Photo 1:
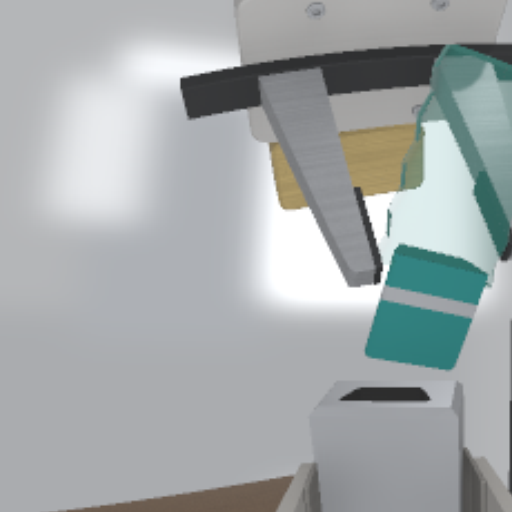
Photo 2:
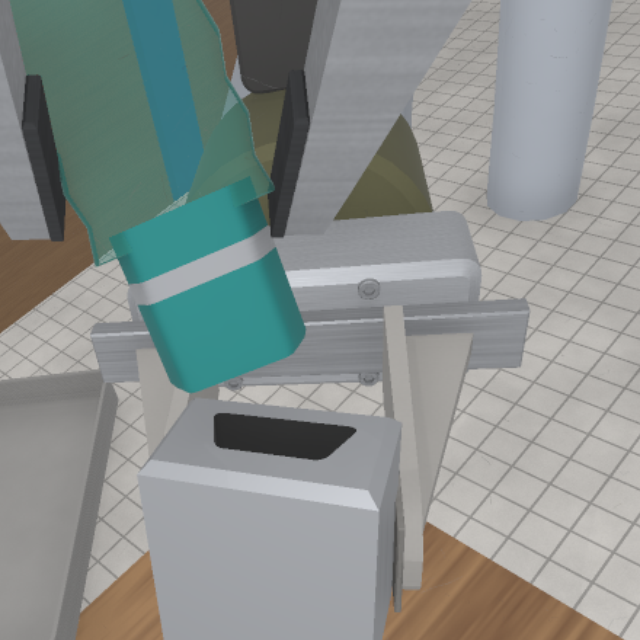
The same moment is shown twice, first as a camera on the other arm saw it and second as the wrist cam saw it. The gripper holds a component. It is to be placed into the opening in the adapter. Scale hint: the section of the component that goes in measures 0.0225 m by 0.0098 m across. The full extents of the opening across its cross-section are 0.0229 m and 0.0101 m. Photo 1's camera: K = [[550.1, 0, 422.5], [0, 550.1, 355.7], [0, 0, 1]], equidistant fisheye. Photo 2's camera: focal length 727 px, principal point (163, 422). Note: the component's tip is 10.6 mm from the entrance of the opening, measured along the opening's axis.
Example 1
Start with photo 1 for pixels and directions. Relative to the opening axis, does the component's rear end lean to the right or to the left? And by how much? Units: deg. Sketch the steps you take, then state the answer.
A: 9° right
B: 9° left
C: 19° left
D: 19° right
Tip at (406, 354)
50 mm back along its center line: (473, 151)
If it were straight, that would be at (395, 142)
The difference has a component of 74.4 px to the right
At about 4.54 px/mm, that's 74.4 / 4.54 = 16.4 mm
Its rear end leans asin(16.4 / 50) = 19° that way, so its tip points to the left
=> D

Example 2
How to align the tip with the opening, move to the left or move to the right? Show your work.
Tip at (406, 354), opening at (386, 394)
Gap along the axis ≈ 10.6 mm
Pushed straight in, it lands at (408, 396)
Its miss has a component of 21.2 px to the right
Scale that way ≈ 4.05 px/mm
Offset = 21.2 / 4.05 = 5.2 mm
=> Left

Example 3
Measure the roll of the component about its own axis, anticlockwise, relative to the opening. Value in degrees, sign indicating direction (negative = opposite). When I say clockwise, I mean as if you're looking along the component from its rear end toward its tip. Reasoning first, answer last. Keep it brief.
Across its tip, its midline runs from (364, 347) to (445, 361)
Matched to the opening, that would run from (365, 340) to (447, 369)
So it's rolled about 22° anticlockwise
=> 22

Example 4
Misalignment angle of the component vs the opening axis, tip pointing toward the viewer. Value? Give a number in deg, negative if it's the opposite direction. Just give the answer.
-10

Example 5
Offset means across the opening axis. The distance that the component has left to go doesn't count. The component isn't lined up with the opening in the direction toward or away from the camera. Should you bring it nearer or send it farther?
Farther

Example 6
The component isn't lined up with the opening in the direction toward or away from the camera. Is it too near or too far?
Too near
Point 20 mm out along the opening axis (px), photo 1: (381, 315)
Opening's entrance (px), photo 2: (276, 436)
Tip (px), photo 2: (240, 367)
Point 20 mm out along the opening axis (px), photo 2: (271, 315)
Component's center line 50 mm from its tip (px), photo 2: (104, 28)
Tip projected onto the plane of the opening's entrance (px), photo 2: (244, 427)
